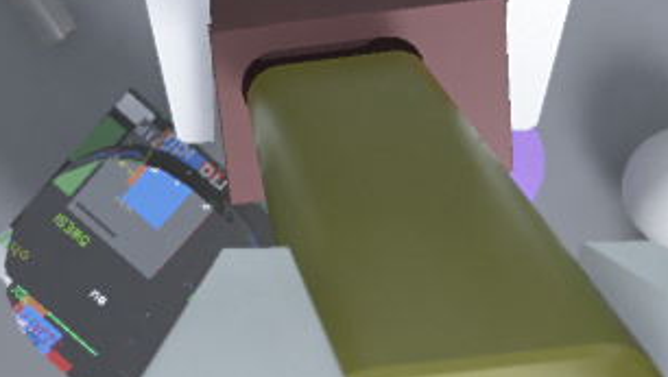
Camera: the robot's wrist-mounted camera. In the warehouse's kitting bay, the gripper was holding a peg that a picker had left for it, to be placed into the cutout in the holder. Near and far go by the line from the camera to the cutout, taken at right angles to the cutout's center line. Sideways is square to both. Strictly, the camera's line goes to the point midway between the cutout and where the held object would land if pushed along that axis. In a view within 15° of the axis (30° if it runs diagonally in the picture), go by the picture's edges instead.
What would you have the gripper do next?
It's lined up and straight, so slide it straight in.
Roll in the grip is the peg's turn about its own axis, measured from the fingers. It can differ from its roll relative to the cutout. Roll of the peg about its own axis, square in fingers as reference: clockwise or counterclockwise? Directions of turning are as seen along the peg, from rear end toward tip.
counterclockwise
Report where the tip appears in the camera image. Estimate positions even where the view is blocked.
(338, 91)
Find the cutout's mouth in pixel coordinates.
(332, 79)
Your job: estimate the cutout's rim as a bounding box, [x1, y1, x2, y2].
[241, 36, 424, 122]
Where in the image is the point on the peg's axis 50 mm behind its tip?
(389, 202)
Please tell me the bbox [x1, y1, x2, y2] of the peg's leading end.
[252, 55, 424, 126]
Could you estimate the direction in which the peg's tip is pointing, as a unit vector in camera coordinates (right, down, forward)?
[0.02, -0.31, 0.95]
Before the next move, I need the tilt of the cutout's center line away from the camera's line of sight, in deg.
17°
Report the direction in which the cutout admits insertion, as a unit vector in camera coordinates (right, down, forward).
[0.02, -0.31, 0.95]
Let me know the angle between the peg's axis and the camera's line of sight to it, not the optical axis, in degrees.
17°
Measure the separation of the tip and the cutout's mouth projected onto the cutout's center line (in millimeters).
7.1 mm
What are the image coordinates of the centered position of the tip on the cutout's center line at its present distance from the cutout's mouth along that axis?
(338, 91)
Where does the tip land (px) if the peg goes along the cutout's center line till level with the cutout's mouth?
(332, 79)
